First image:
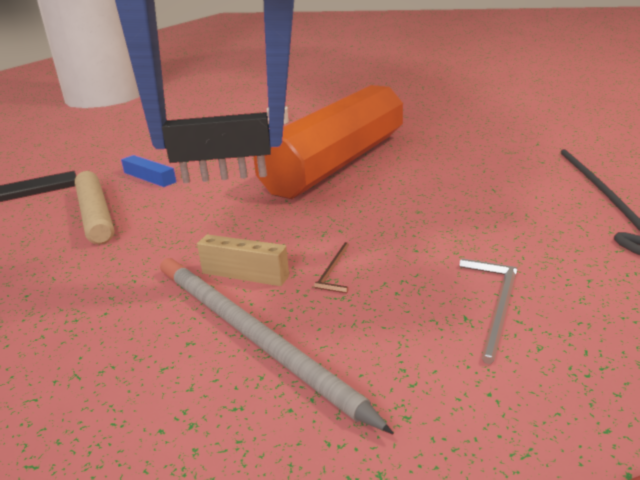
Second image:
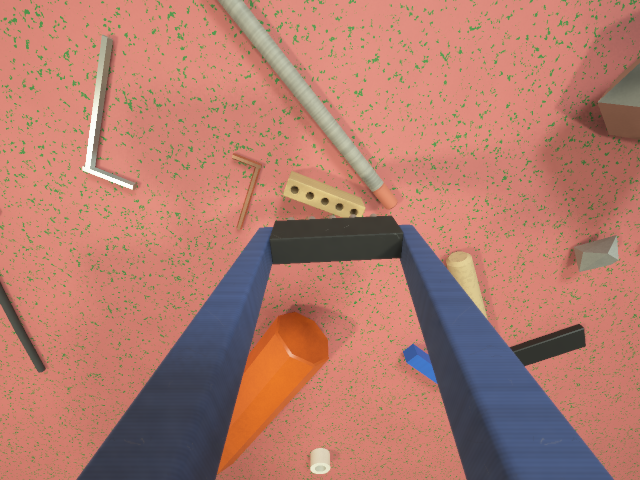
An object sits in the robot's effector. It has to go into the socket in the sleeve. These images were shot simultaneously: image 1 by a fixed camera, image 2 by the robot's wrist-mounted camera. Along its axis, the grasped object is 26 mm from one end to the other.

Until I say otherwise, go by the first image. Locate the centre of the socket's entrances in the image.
[240, 244]

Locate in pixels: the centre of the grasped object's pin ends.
[225, 178]

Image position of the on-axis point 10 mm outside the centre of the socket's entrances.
[238, 224]

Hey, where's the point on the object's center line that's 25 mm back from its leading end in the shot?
[215, 120]

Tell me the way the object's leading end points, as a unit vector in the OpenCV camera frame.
[0.07, 0.87, 0.48]

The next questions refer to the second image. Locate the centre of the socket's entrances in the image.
[325, 201]

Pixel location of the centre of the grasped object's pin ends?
[332, 219]

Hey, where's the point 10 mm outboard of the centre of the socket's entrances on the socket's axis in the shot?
[325, 208]

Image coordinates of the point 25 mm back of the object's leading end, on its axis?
[337, 248]

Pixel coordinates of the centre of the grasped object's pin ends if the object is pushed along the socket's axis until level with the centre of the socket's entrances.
[328, 193]

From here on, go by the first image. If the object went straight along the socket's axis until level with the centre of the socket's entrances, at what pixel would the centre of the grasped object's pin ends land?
[235, 248]

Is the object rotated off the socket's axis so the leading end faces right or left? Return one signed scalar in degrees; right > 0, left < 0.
1

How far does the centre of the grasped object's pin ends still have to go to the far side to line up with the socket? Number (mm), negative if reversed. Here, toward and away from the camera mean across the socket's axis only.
3.8

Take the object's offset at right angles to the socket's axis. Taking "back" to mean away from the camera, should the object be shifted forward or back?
back

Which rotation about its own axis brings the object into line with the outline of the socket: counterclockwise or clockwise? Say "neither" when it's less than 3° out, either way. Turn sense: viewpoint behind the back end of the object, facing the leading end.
clockwise

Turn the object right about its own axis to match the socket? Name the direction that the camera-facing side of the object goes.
no

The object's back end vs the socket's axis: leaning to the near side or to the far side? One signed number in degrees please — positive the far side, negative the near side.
0
